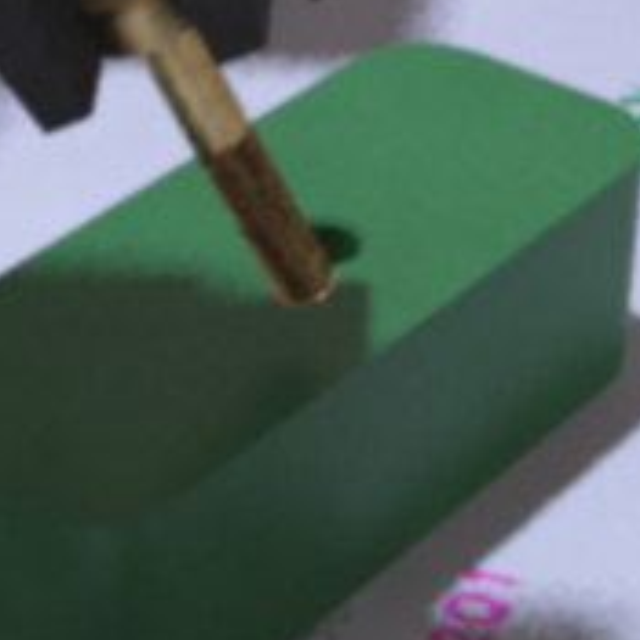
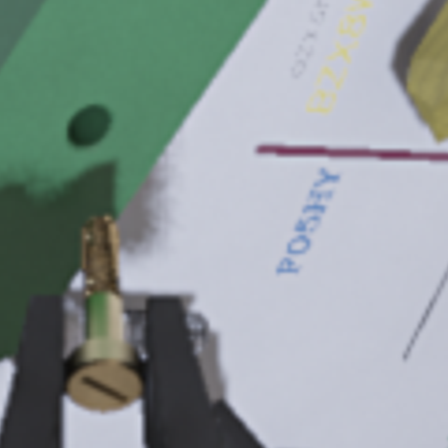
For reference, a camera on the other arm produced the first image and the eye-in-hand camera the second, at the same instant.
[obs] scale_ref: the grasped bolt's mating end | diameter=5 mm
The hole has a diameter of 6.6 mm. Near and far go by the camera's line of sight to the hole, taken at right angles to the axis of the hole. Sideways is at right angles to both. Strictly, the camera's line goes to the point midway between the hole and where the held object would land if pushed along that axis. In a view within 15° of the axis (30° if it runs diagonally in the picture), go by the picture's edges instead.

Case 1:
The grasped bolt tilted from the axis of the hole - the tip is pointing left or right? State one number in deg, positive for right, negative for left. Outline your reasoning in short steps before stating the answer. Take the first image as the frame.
Tip at [307, 288]
20 mm back along its center line: [191, 82]
If it were straight, that would be at [308, 58]
The difference has a component of 117.0 px left
At about 13.88 px/mm, that's 117.0 / 13.88 = 8.4 mm
Its rear end leans asin(8.4 / 20) = 25° that way, so its tip points right
So: 25
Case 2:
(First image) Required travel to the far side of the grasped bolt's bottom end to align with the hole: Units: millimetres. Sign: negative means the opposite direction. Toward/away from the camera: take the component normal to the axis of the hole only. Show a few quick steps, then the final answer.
The first image: tip at [307, 288], hole at [321, 240]
The second image: tip at [100, 230], hole at [90, 128]
Let g be the gap along the axis, d the offset away from the first image's camera, and s the offset to the right in the first image
s ≈ -1.1 mm
In the first image it looks -3.7 mm out along the axis: 0.84 g + 0.55 d = -3.7
In the second image it looks 11.2 mm out along the axis: 0.65 g - 0.64 d + 0.4 s = 11.2
Solving: g = 4.5 mm, d = -13.6 mm
So: 13.6
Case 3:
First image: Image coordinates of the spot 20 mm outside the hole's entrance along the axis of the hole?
[323, 24]
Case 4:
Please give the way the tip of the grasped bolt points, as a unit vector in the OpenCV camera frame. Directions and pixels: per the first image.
[0.44, 0.73, 0.52]
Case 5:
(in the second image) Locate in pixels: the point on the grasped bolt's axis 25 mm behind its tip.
[104, 362]
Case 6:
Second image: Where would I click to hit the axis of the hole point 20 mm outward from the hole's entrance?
[163, 211]
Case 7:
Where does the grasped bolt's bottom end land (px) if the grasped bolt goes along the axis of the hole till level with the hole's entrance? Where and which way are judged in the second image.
[86, 212]
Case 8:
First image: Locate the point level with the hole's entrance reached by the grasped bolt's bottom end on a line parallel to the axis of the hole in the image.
[307, 336]
